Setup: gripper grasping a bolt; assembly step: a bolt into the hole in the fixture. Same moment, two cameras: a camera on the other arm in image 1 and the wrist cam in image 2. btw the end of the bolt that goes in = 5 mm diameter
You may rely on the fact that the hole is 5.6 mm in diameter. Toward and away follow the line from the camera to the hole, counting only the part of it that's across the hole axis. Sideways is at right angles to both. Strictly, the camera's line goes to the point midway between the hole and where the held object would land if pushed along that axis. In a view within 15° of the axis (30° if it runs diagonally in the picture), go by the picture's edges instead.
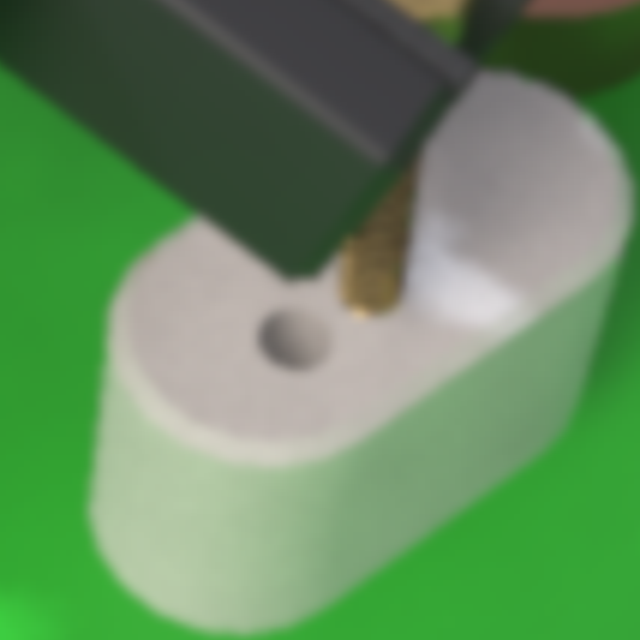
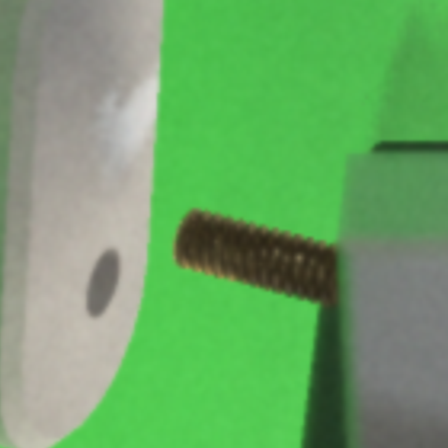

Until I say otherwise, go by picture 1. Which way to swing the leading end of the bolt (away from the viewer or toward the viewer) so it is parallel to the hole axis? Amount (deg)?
away, 1°
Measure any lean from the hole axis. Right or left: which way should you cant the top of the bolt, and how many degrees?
Right, 3 degrees
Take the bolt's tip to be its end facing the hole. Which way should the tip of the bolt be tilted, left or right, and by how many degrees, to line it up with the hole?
Left, 3 degrees
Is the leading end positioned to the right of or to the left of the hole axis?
right
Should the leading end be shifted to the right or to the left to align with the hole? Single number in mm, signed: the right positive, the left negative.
-4.7
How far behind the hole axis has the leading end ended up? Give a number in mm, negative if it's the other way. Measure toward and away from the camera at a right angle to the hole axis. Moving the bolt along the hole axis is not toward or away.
1.3
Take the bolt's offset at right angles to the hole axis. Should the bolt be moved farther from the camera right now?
No
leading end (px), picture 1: (370, 292)
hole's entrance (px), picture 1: (295, 339)
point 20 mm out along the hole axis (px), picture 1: (325, 173)
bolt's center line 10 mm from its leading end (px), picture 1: (381, 206)
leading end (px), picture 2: (186, 236)
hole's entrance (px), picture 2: (103, 282)
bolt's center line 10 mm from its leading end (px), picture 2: (297, 266)
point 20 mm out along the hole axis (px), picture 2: (334, 335)
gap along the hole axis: 5.7 mm
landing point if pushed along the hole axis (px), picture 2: (123, 222)
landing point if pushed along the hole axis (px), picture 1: (361, 337)
